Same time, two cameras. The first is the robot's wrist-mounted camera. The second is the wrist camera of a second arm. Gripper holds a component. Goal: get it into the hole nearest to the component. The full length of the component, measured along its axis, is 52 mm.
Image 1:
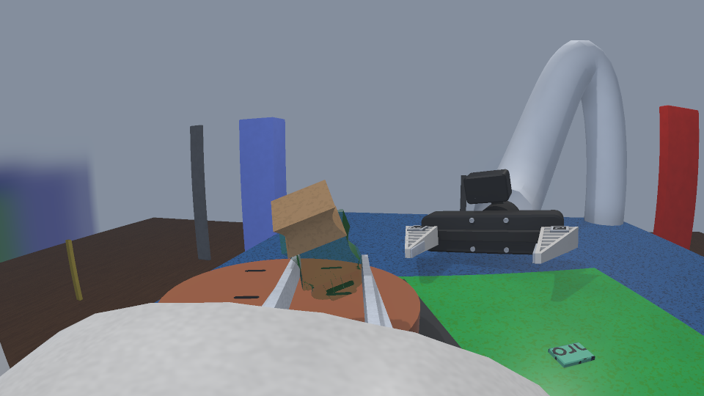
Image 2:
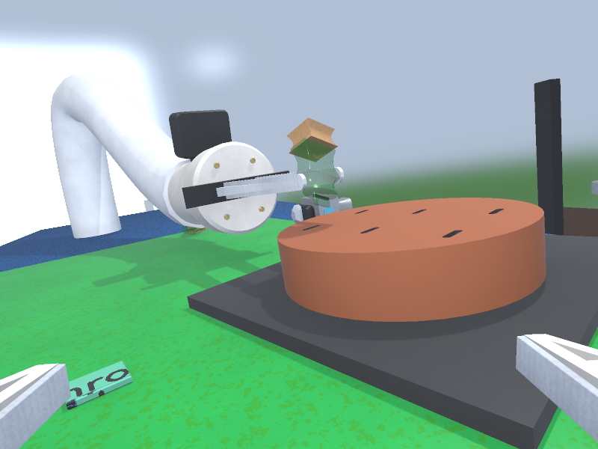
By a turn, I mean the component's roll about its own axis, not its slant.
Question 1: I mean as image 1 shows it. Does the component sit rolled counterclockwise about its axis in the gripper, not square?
Yes
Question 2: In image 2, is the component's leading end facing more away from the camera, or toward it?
Toward
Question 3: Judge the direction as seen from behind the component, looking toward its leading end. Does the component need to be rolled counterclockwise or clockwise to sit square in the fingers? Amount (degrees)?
Clockwise, 13.5°
